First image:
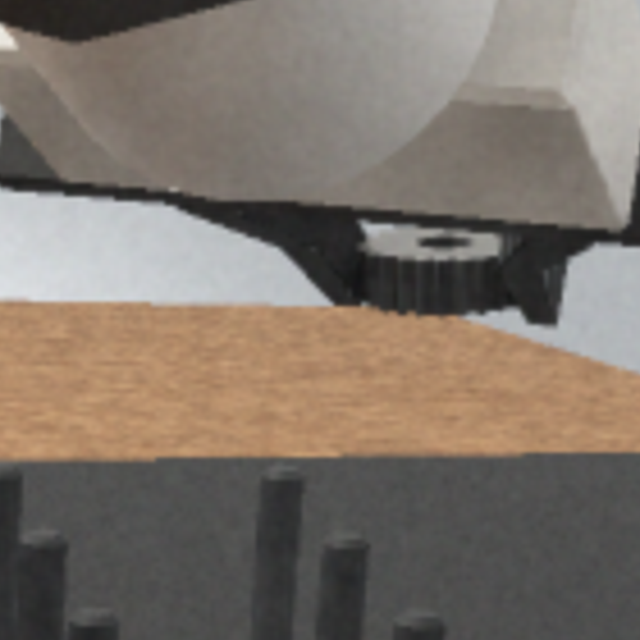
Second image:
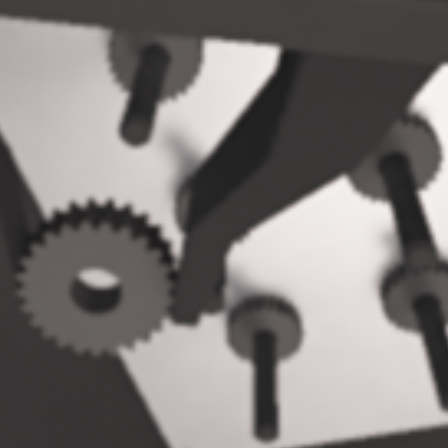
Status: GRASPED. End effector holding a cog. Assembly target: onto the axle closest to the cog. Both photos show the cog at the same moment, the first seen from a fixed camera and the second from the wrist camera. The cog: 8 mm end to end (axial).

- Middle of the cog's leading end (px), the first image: [444, 297]
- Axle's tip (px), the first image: [420, 613]
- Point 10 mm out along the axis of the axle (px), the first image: [425, 550]
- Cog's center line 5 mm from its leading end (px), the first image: [444, 264]
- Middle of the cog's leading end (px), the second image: [100, 265]
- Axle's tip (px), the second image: [134, 134]
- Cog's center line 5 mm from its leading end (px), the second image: [98, 281]
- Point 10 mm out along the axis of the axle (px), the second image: [128, 155]
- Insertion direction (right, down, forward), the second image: [0.16, -0.63, 0.76]
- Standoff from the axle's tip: 49.0 mm
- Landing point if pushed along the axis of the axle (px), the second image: [135, 135]
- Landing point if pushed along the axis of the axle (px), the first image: [419, 613]

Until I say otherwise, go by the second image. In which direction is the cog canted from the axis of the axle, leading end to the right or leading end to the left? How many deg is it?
3° left

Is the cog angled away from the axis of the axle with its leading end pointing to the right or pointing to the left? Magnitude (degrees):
3° left

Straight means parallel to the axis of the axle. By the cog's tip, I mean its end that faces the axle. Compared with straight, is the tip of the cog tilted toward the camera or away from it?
The tip is tilted 5° away from the camera.

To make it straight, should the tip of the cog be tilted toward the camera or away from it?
The tip should be tilted 5° toward the camera.

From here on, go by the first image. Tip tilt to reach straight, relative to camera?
3° toward the camera.
